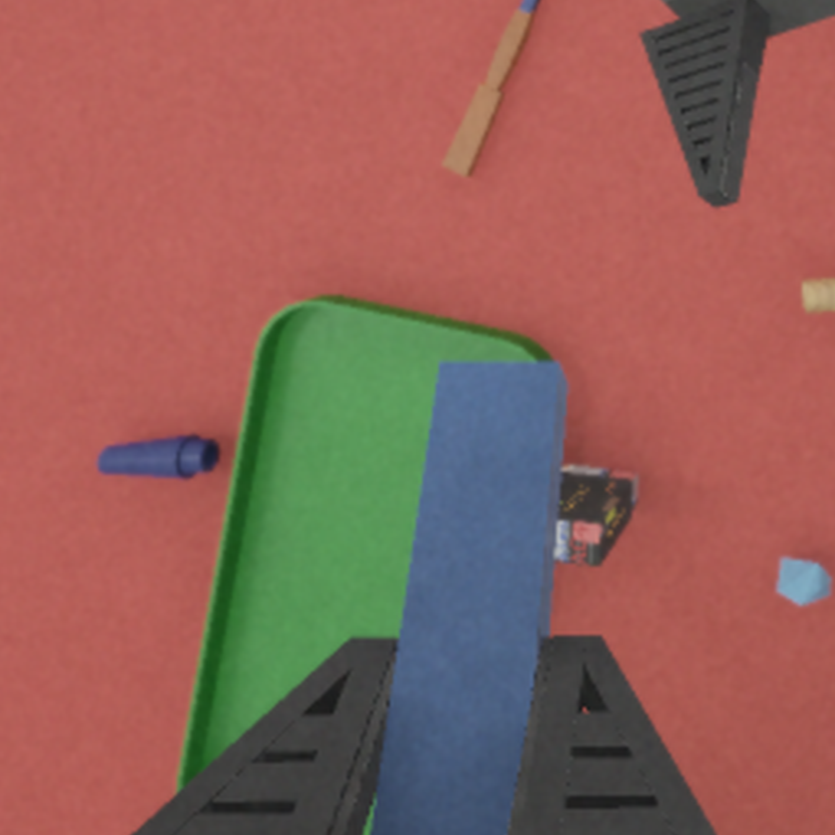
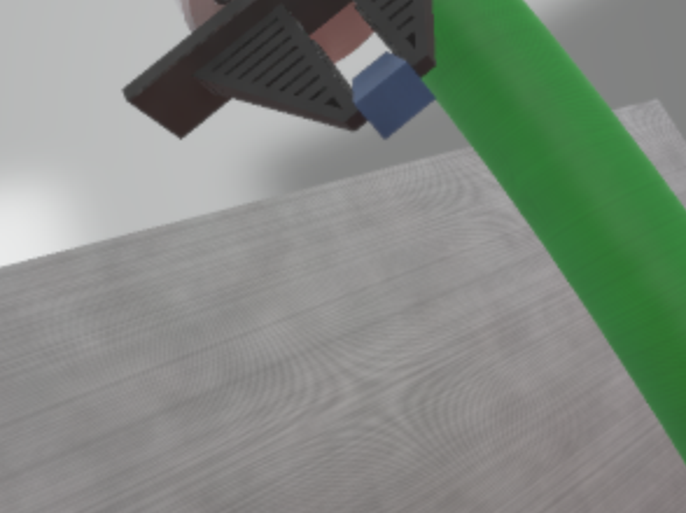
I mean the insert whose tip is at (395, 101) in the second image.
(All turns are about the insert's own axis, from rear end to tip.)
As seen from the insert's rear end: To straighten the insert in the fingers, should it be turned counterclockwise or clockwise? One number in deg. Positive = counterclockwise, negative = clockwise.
0.0
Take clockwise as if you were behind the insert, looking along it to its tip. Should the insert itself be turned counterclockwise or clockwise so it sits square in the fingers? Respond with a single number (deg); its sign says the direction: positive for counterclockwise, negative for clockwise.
0.0
